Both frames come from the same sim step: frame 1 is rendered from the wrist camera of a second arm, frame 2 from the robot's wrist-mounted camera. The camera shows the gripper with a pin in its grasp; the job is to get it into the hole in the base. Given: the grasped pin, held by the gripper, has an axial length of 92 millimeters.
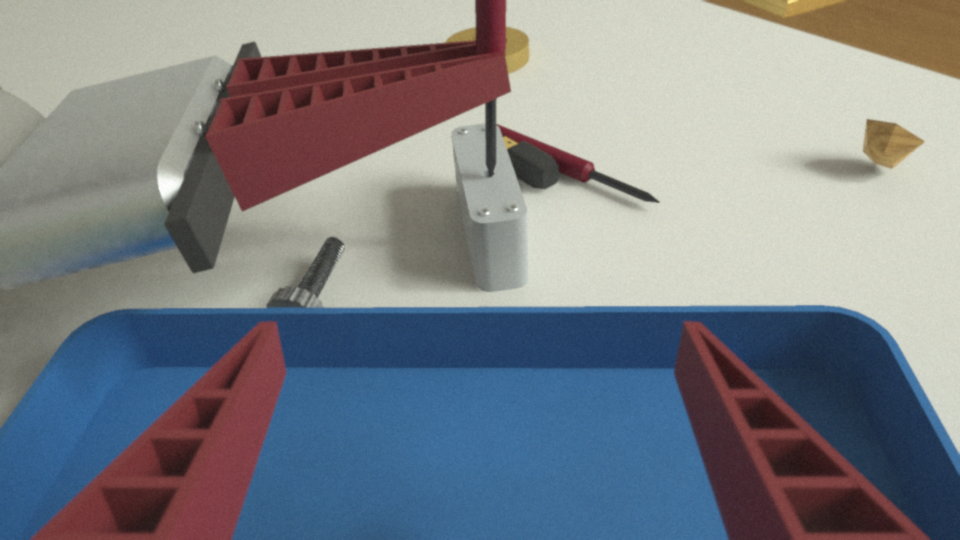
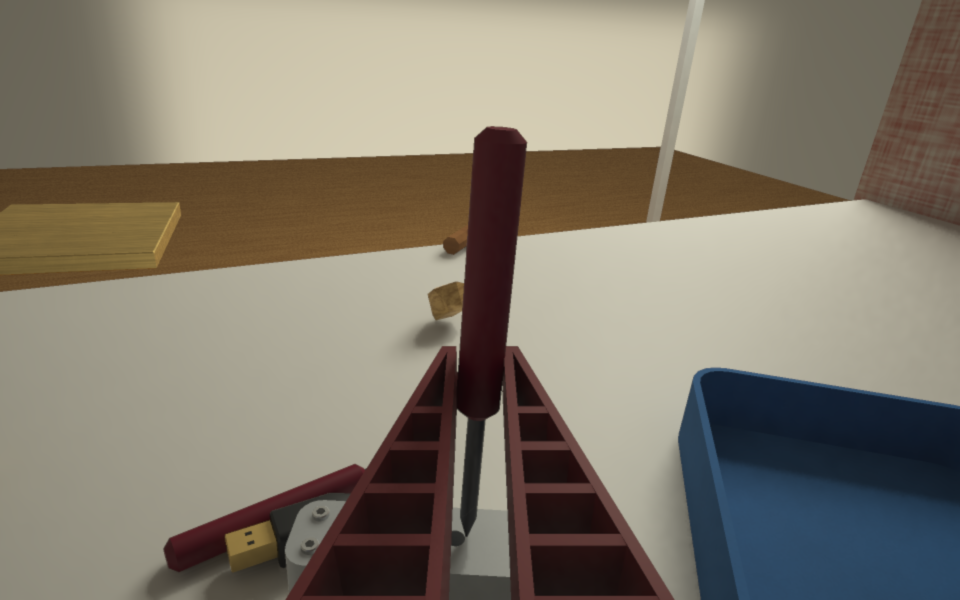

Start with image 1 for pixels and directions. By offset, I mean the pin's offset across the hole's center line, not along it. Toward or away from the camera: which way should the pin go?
Away from the camera

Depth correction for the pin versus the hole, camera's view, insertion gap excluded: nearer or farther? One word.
farther

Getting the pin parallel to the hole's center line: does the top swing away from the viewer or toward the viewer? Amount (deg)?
0 degrees

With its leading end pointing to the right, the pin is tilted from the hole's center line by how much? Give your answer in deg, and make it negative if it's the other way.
-3
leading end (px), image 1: [490, 177]
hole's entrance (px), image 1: [488, 173]
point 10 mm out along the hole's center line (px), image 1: [486, 149]
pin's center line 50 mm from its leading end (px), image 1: [490, 40]
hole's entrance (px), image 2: [455, 538]
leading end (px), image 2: [466, 536]
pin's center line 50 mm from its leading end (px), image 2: [483, 343]
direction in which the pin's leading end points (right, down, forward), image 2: [-0.08, 0.92, 0.38]
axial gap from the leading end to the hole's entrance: 0 mm
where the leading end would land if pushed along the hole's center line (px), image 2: [466, 536]
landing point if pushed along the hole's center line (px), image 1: [490, 177]
